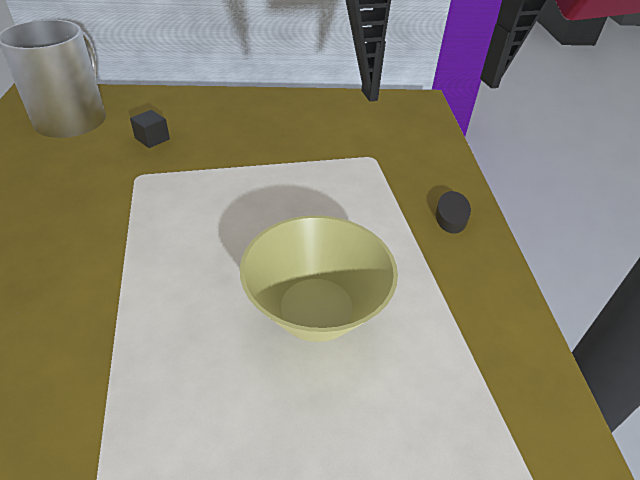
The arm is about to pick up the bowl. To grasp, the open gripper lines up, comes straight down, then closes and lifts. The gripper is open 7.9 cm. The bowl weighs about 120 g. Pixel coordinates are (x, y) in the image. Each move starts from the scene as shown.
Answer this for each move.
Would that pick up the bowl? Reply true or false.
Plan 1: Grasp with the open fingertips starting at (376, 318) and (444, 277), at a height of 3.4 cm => false
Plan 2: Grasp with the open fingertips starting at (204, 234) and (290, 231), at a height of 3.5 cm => false
